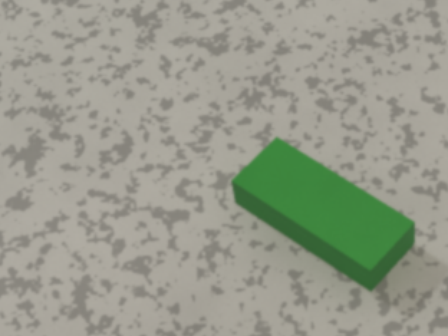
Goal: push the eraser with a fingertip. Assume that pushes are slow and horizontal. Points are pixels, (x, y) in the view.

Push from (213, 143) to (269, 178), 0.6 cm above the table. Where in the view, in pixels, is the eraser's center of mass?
(322, 212)

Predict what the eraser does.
It slides along with almost no turn.
